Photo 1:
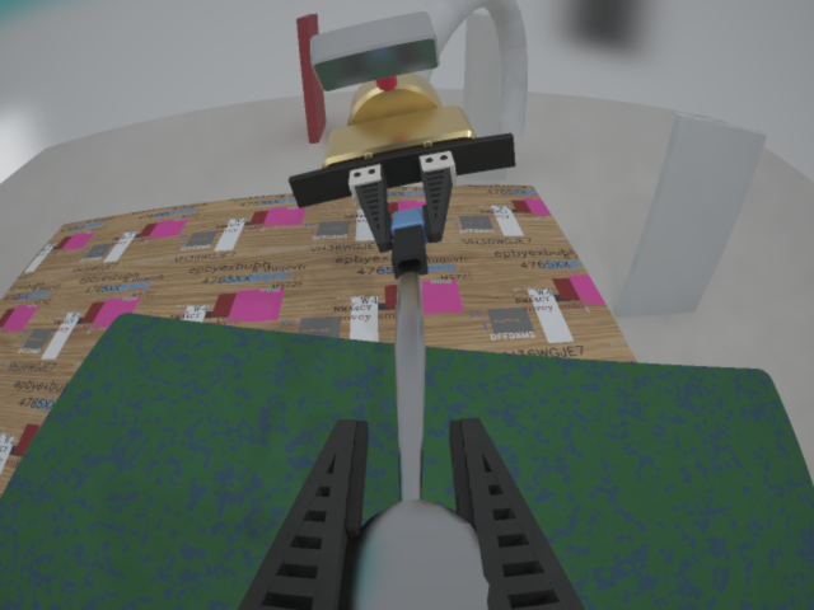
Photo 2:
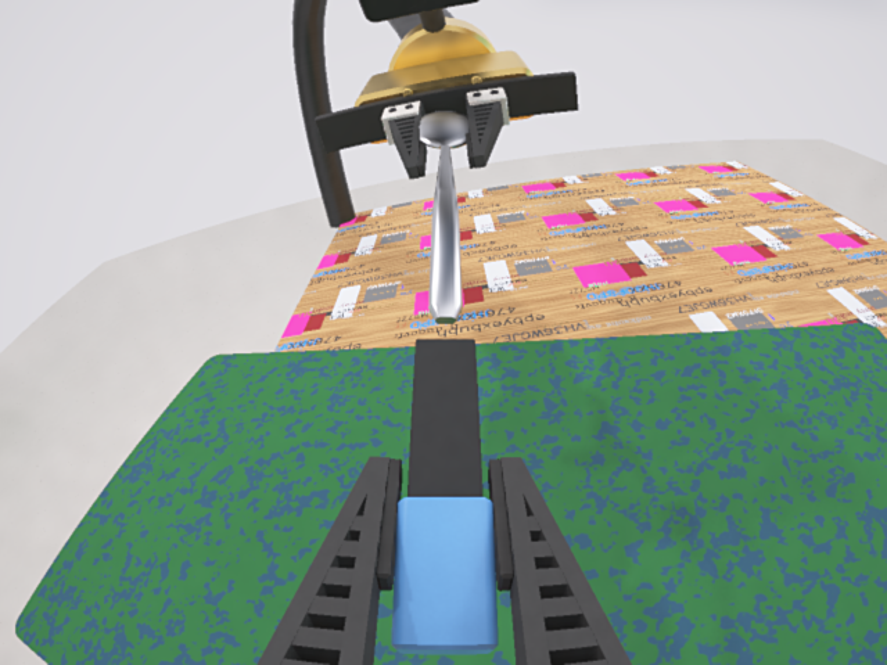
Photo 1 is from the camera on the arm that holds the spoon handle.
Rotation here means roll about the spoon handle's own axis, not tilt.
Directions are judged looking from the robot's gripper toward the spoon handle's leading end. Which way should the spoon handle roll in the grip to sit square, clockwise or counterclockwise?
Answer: Clockwise

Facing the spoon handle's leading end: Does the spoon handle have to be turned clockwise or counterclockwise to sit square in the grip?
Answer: Counterclockwise

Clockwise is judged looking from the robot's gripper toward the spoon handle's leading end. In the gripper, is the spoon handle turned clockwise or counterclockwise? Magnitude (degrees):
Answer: 11° counterclockwise

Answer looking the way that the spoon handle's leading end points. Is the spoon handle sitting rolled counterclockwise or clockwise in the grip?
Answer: Counterclockwise
